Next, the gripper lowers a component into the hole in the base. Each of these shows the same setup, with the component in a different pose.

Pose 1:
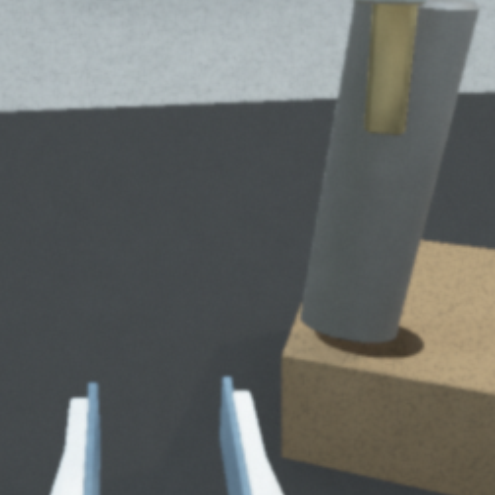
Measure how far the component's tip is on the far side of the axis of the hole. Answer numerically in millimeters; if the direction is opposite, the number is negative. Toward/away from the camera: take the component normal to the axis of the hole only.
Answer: -3

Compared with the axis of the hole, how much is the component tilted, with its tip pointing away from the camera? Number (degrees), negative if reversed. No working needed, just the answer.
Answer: -5.5

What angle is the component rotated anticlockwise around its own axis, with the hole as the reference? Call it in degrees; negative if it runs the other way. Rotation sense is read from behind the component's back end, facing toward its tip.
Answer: 7.0

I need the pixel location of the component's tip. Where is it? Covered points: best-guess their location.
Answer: (347,329)

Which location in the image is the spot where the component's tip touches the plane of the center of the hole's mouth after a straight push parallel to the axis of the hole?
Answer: (346,340)

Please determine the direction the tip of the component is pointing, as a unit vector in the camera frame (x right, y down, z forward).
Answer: [-0.07, 0.86, 0.51]

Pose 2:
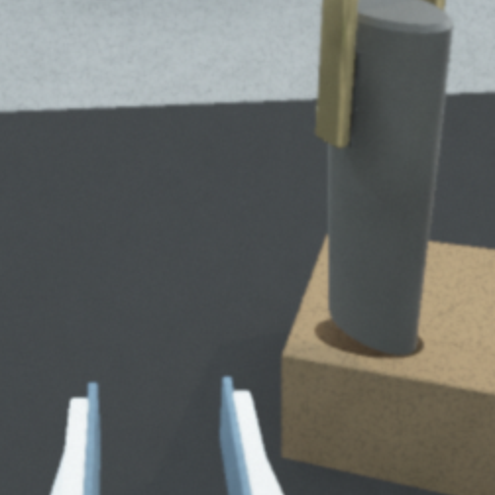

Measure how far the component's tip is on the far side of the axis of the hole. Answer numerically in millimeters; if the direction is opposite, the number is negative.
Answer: -8

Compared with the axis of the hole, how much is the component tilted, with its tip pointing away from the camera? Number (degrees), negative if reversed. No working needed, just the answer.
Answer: 7.9

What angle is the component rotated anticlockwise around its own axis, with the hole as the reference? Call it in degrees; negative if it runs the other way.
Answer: -27.4

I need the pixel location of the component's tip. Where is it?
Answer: (371,328)

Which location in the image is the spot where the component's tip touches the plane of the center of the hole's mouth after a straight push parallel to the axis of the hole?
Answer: (368,355)

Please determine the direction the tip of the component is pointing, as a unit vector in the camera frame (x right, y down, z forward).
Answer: [0.12, 0.74, 0.66]

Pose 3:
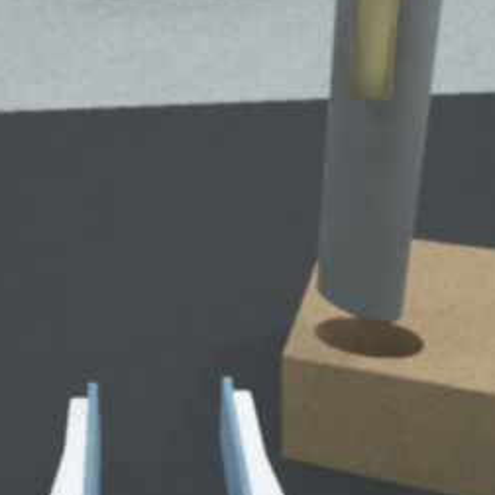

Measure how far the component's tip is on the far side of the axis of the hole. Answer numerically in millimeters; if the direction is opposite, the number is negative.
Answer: 0

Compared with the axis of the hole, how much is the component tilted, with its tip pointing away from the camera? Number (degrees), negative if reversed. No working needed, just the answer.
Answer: -7.5

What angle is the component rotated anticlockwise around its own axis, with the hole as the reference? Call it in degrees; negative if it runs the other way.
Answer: -26.9

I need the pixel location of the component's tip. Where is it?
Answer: (357,304)

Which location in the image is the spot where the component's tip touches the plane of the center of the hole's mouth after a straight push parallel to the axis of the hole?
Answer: (355,335)

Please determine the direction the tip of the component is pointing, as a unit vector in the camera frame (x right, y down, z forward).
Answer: [0.02, 0.89, 0.46]

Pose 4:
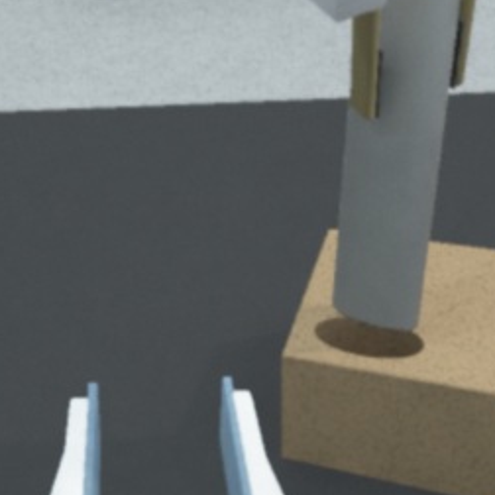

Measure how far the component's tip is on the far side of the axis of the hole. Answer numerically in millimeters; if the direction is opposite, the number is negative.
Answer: 7

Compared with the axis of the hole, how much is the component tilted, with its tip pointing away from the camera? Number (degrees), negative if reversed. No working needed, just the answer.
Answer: -16.0

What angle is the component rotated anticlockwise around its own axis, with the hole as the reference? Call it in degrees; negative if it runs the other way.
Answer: -21.6

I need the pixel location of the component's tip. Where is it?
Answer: (373,318)

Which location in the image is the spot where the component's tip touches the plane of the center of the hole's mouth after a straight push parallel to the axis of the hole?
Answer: (372,323)

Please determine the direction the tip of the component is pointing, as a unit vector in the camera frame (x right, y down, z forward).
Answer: [-0.02, 0.94, 0.33]

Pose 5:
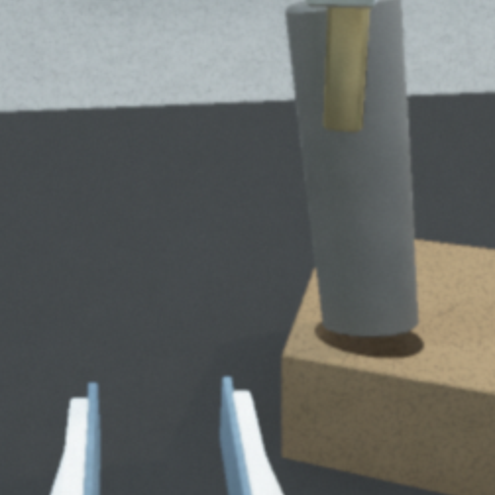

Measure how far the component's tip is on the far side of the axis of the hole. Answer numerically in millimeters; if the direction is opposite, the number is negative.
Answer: 2

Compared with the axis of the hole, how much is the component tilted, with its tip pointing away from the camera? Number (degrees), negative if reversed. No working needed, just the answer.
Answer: -6.3

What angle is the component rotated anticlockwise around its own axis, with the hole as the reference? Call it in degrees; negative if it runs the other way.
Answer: 3.6

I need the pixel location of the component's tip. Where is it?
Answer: (369,326)

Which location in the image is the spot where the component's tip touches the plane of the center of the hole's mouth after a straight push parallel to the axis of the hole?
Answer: (369,332)

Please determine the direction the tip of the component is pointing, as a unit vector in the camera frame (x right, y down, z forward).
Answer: [0.18, 0.88, 0.44]
